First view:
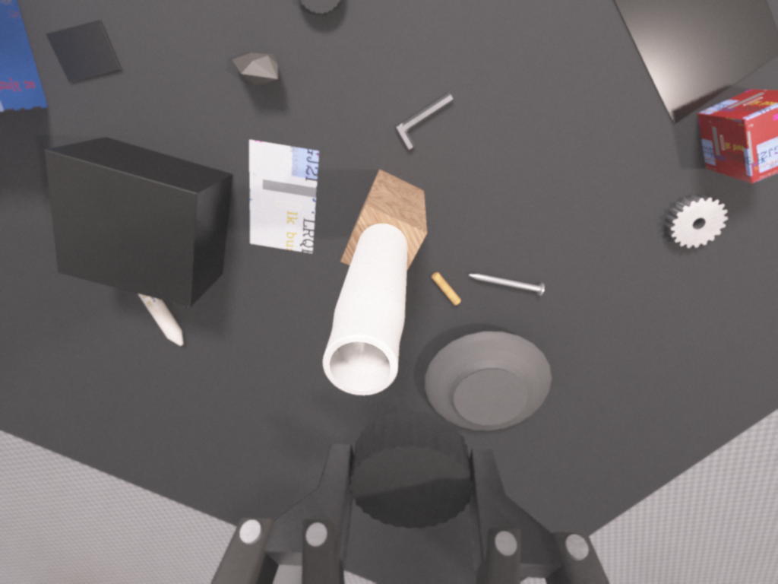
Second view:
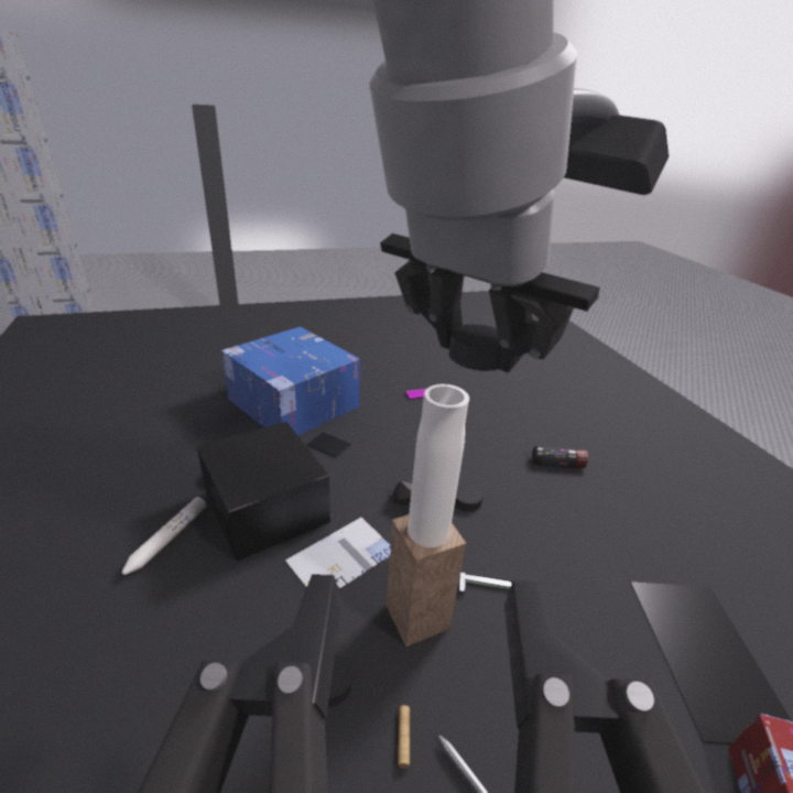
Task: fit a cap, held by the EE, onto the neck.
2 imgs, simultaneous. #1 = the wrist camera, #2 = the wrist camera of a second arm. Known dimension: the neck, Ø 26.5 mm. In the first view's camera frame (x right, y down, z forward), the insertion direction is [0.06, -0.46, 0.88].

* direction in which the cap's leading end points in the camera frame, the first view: [0.05, -0.46, 0.89]
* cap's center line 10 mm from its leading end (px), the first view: x=410, y=483
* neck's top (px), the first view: x=360, y=367
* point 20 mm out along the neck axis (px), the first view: x=352, y=407

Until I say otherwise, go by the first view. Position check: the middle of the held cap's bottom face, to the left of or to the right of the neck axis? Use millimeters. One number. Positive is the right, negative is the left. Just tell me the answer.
+18.6
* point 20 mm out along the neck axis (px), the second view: x=450, y=365

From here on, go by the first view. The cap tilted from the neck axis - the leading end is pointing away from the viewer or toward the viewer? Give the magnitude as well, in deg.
0.2° away

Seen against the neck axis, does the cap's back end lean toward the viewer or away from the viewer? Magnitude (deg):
0.2° toward
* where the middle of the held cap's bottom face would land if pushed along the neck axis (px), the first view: x=411, y=376
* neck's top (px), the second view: x=446, y=395
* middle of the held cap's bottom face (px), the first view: x=410, y=452
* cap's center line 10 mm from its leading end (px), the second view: x=481, y=339
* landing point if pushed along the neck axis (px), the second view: x=469, y=409
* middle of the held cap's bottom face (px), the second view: x=478, y=356

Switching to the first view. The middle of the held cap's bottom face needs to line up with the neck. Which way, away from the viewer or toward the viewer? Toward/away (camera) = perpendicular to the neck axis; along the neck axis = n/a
toward

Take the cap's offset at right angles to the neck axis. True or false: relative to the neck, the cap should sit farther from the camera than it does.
False
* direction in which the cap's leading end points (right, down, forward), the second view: [-0.07, 0.85, 0.53]
